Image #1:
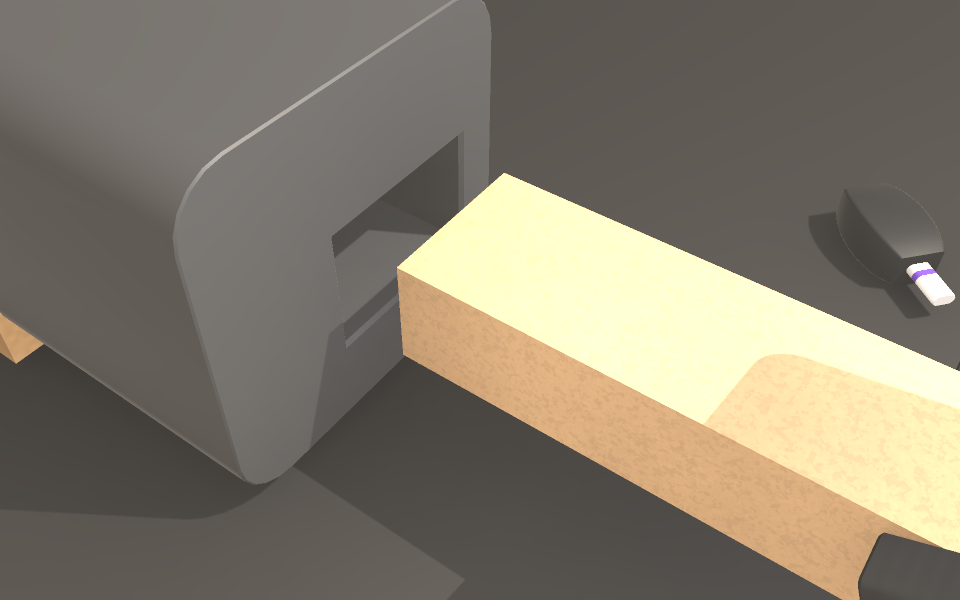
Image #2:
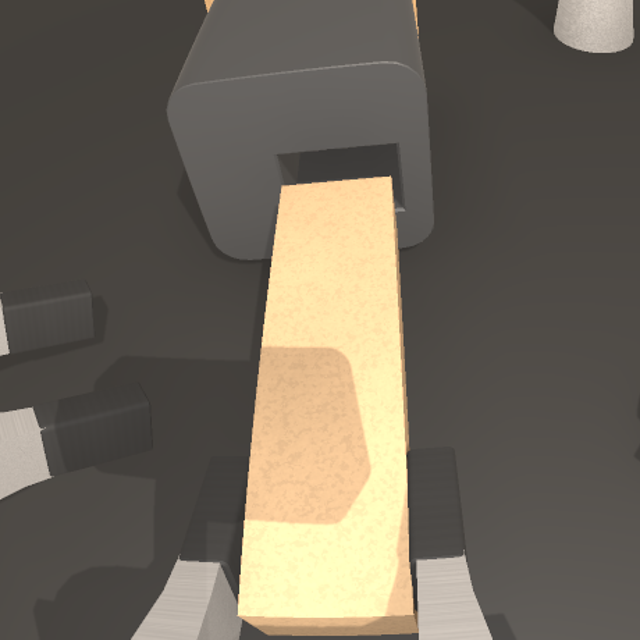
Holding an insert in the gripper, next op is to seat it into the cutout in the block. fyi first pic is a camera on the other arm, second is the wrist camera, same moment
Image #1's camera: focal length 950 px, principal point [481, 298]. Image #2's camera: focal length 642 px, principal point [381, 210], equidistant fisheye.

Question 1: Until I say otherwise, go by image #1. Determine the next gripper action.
It's lined up and straight, so guide it straight in.
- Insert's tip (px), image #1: [454, 262]
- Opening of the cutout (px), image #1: [405, 238]
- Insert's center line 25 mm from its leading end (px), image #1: [569, 319]
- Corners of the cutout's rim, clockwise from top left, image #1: [334, 238], [461, 136], [462, 239], [348, 342]
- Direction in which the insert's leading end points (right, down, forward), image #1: [-0.82, -0.41, 0.40]
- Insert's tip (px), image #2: [341, 208]
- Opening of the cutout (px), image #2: [341, 183]
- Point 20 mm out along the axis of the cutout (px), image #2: [340, 228]
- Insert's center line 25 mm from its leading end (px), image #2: [339, 271]
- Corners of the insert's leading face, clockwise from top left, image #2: [281, 186], [391, 176], [397, 230], [295, 238]
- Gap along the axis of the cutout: 11.5 mm
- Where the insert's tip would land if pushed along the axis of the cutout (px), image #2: [341, 183]
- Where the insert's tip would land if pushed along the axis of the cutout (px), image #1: [405, 238]
